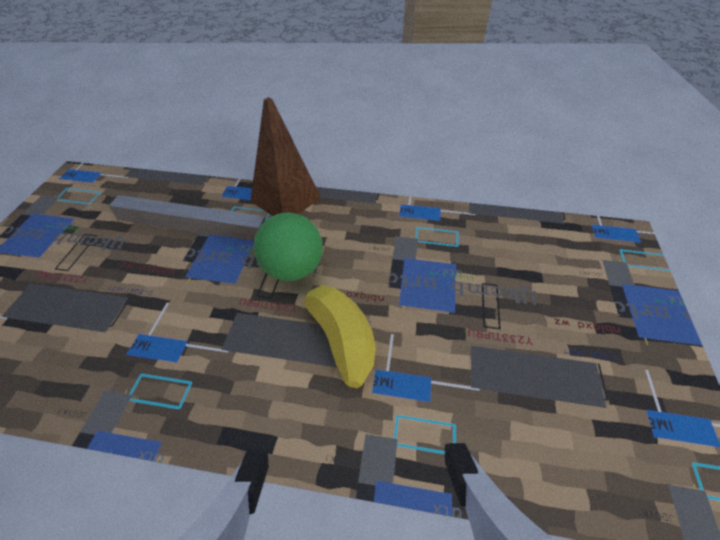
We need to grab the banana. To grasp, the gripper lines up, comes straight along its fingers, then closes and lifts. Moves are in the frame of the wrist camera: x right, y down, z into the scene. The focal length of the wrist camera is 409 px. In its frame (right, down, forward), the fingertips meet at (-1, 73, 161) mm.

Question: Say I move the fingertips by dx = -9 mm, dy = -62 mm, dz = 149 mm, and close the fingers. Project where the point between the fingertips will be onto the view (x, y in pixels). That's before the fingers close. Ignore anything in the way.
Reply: (345, 284)

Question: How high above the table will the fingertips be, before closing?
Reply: 37 mm

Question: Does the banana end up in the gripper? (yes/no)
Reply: no
